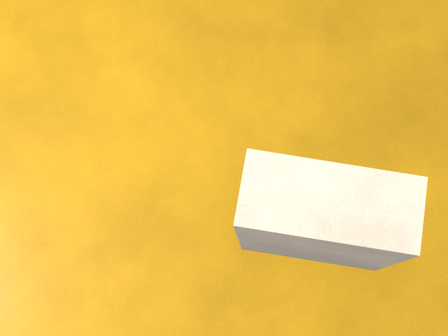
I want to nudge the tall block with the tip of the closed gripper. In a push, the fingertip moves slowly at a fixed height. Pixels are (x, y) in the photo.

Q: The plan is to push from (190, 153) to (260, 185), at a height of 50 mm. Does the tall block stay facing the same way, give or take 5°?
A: Yes
